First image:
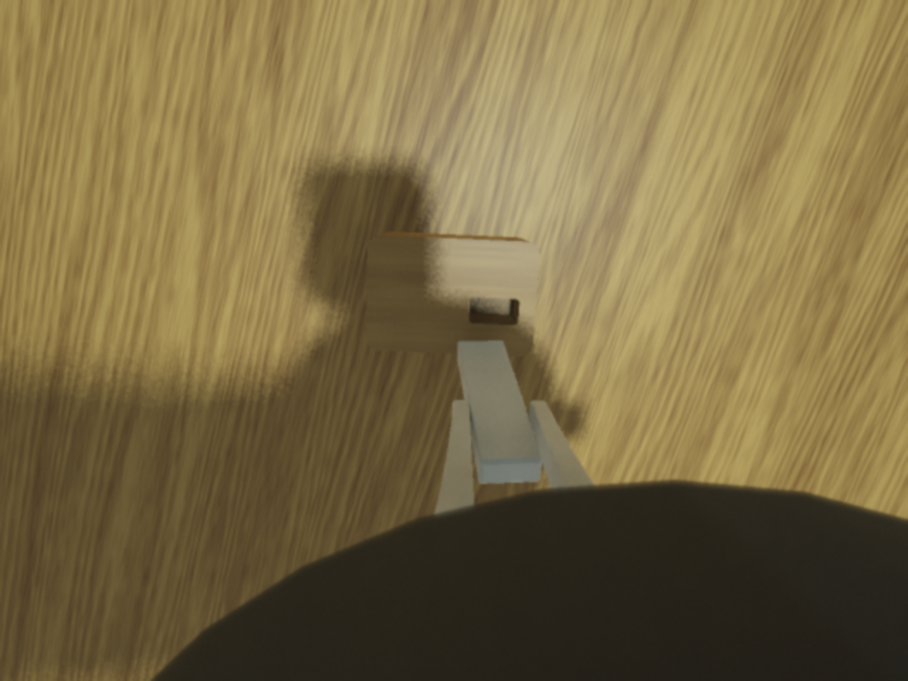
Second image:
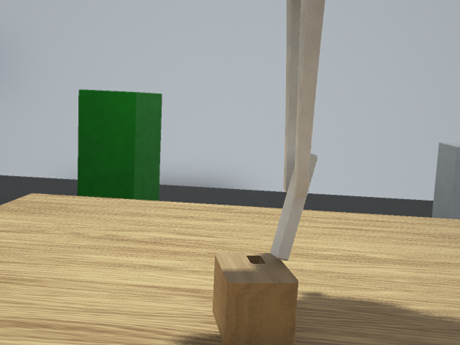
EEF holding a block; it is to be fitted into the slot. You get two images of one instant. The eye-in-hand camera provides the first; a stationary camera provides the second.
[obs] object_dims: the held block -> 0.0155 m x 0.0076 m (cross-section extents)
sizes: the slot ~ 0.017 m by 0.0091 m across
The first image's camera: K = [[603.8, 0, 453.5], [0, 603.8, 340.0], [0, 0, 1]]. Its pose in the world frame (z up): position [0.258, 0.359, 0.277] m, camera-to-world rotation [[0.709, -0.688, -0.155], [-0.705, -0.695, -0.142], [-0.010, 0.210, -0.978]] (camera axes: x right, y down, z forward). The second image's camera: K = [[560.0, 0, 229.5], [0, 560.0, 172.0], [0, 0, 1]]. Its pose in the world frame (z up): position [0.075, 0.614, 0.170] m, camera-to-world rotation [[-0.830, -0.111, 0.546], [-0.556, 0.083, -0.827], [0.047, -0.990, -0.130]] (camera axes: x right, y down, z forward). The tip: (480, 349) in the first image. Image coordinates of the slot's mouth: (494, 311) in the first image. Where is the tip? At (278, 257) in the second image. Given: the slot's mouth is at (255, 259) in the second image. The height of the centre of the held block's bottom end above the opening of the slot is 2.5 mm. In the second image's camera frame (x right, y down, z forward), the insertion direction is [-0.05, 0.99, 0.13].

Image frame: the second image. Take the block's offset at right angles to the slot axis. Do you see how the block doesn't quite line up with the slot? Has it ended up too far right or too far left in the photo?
It's ended up too far right.
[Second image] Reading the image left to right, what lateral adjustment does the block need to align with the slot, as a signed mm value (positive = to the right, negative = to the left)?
-13.7 mm
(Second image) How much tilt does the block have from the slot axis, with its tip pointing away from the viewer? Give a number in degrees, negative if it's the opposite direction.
-9
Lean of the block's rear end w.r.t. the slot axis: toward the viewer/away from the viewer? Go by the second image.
away
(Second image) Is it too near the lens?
Yes
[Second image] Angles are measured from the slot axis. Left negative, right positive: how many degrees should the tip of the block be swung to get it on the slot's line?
13°
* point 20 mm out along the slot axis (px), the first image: (497, 321)
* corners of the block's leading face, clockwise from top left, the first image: (459, 342), (500, 341), (499, 356), (459, 357)
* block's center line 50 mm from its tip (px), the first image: (501, 435)
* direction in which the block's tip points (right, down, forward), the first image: [-0.08, -0.45, 0.89]
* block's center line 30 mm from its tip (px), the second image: (292, 209)
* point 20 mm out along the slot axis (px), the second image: (257, 227)
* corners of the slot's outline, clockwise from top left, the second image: (245, 255), (260, 255), (266, 263), (251, 263)
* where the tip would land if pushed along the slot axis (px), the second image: (278, 261)
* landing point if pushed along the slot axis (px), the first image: (479, 347)
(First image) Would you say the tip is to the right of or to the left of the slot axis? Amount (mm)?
left, 4.8 mm
